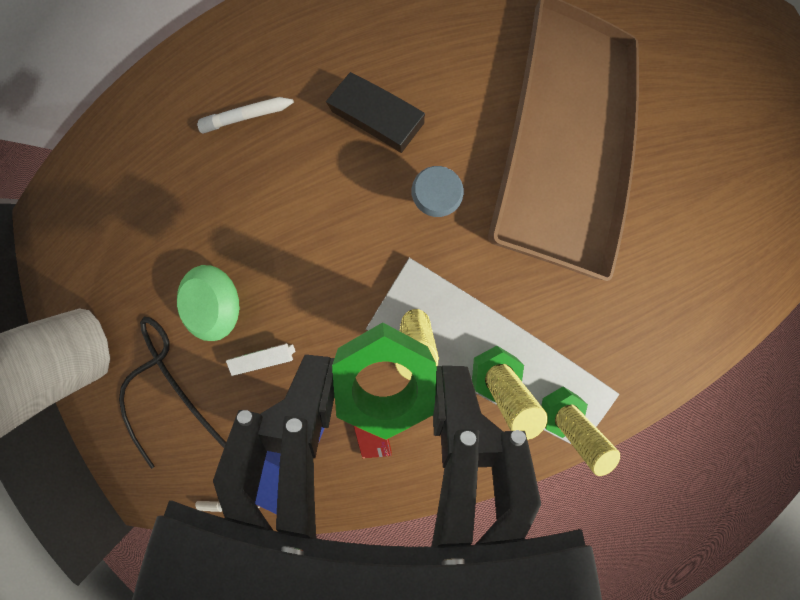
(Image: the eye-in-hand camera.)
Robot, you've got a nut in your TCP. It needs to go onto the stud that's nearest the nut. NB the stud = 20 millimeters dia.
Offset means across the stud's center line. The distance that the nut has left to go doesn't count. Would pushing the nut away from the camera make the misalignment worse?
No

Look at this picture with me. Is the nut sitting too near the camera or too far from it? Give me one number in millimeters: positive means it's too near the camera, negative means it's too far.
+3.7 mm

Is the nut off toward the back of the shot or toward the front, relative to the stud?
Toward the front

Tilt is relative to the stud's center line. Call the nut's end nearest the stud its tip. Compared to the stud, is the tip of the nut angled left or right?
Left.

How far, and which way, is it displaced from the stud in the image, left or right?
12.5 mm left

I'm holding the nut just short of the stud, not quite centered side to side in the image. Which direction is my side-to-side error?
Leftward.
